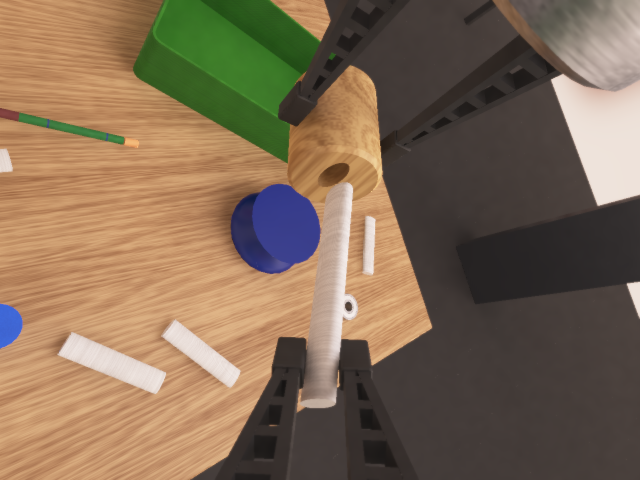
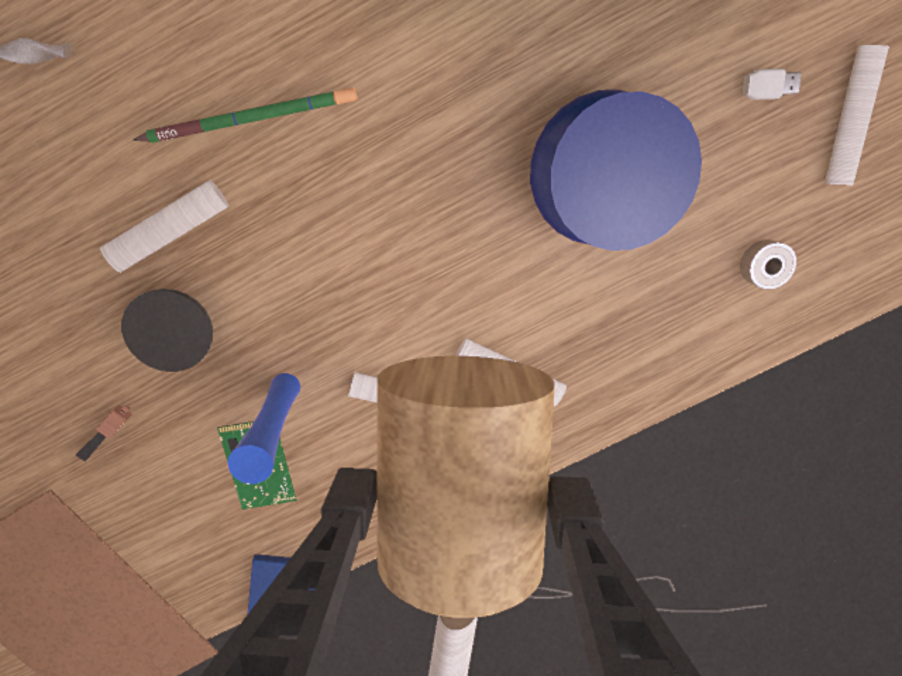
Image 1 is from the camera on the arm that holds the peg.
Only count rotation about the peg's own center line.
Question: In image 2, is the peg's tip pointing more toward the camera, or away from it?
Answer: toward
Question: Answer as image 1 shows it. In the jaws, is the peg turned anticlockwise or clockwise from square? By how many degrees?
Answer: clockwise, 20.7°
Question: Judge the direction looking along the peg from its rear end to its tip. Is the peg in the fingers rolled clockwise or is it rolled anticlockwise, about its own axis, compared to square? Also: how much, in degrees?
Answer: clockwise, 20.7°
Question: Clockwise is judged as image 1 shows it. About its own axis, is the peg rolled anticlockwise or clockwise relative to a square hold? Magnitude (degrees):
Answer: clockwise, 20.7°
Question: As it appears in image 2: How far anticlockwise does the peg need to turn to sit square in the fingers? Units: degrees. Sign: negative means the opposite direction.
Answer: -20.7
